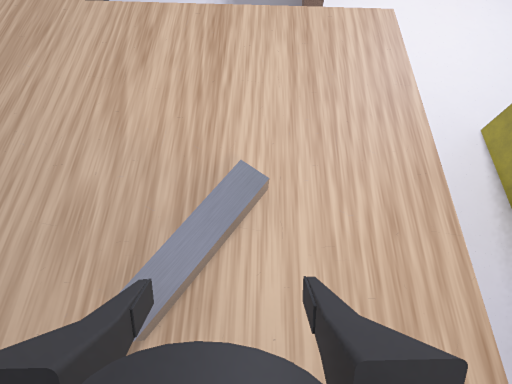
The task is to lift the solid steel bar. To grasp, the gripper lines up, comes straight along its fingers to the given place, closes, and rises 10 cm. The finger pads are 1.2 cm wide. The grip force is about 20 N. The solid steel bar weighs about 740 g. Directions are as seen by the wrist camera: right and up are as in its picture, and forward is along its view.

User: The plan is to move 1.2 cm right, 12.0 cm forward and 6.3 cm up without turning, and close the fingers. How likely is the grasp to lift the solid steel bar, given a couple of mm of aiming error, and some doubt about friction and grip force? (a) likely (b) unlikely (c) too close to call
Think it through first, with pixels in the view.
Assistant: Open fingertips: (218, 168) and (293, 167)
Their height above the table: 1.7 cm
Way in: clear.
The fingers overlap it by 1.1 cm from their tips.
They meet a corner or a slope.
That's too steep for friction to hold.
Answer: b

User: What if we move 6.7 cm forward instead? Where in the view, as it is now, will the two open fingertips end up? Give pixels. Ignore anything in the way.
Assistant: (189, 255) and (286, 254)

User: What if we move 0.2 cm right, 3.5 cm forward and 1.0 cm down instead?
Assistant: (178, 286) and (295, 284)

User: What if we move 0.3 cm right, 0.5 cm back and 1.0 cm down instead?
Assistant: (155, 318) and (310, 315)

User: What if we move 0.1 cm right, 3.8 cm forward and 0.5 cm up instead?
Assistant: (178, 257) and (293, 256)
